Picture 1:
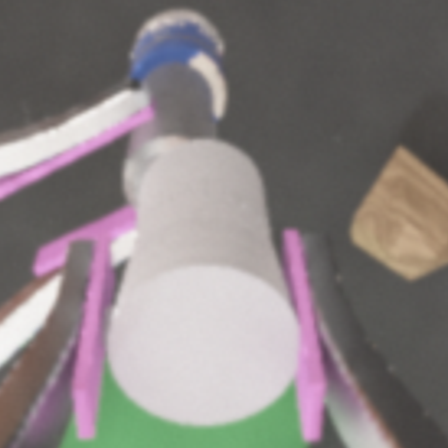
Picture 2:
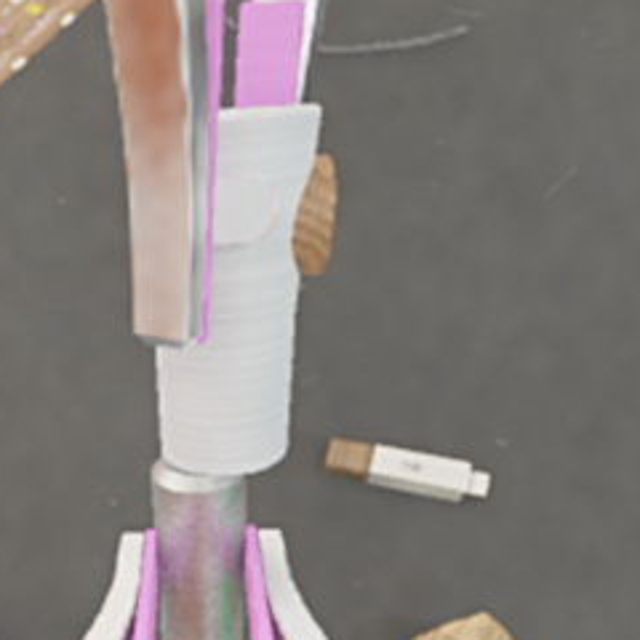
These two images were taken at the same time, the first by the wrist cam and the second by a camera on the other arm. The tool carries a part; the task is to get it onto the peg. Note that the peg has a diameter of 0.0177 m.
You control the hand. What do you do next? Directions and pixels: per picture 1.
Move the part 5.7 mm left and 2.2 mm toward the camera. Then slide it straight on.
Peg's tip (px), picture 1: (170, 186)
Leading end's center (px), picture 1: (200, 198)
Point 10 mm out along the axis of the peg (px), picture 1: (169, 209)
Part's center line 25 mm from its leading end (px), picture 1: (201, 261)
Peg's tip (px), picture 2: (199, 459)
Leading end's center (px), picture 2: (223, 448)
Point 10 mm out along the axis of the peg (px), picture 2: (198, 406)
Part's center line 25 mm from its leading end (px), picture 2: (223, 307)
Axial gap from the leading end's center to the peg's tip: 0.2 mm
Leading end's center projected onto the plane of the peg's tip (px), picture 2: (223, 449)
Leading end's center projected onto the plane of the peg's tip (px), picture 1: (200, 198)
